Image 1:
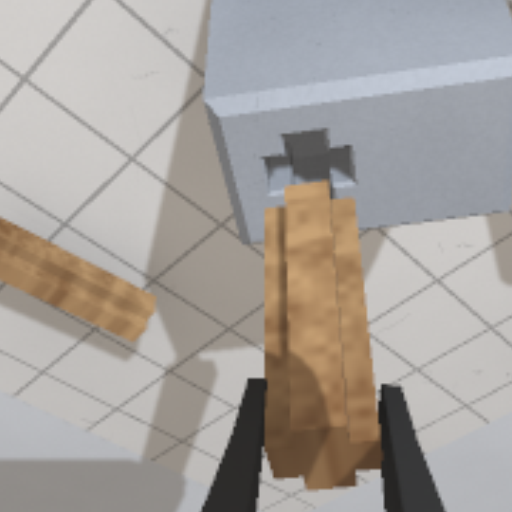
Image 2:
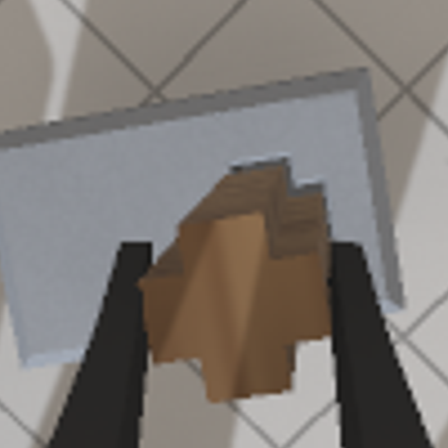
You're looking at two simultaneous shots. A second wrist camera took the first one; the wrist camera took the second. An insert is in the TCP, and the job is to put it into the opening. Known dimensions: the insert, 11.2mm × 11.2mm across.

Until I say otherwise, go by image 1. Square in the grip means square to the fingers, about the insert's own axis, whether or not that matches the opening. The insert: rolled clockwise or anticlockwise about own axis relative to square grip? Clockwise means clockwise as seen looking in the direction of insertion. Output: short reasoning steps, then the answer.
Across its tip, its midline runs from (268, 224) to (356, 213)
Square in the fingers, that would run from (268, 218) to (356, 219)
So it's rolled about 10° anticlockwise
So: anticlockwise
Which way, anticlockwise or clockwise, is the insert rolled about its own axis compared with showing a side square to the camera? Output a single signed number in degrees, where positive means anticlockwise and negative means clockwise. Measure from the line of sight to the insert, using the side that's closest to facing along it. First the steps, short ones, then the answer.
Across its tip, its midline runs from (268, 224) to (356, 213)
Square to the camera, that would run from (268, 221) to (356, 216)
So it's rolled about 5° anticlockwise
So: 5
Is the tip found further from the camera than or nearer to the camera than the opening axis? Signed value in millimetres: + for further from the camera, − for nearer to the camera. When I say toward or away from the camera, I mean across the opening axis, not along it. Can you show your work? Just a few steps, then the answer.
Tip at (312, 219), opening at (308, 171)
Gap along the axis ≈ 9.7 mm
Pushed straight in, it lands at (309, 171)
Its miss has a component of 0.2 px further from the camera
Scale that way ≈ 6.25 px/mm
Offset = 0.2 / 6.25 = 0.0 mm
So: 0.0
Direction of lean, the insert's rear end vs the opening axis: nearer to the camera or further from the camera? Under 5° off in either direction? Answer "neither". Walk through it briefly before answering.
If it were straight, the insert would be seen about 40° from end-on
It's seen about 40° from end-on
Its rear end leans 40 - 40 = 0°
So: neither
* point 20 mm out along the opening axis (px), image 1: (314, 276)
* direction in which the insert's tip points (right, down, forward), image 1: [-0.04, -0.80, 0.60]
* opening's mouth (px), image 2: (270, 219)
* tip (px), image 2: (264, 231)
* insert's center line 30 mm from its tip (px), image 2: (241, 291)
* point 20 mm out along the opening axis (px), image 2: (258, 249)
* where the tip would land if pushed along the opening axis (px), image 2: (269, 218)
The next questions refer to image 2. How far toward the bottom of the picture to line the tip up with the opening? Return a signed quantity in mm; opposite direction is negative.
0.0
